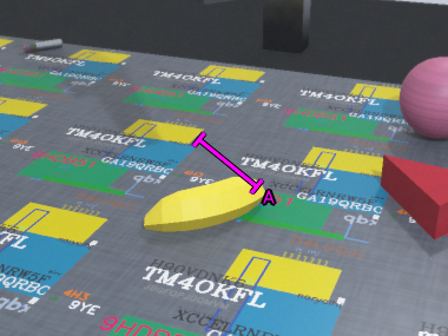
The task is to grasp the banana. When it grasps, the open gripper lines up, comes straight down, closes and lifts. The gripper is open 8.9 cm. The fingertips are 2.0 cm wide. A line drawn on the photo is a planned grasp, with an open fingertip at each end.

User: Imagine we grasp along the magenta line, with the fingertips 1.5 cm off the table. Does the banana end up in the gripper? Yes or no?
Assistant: No
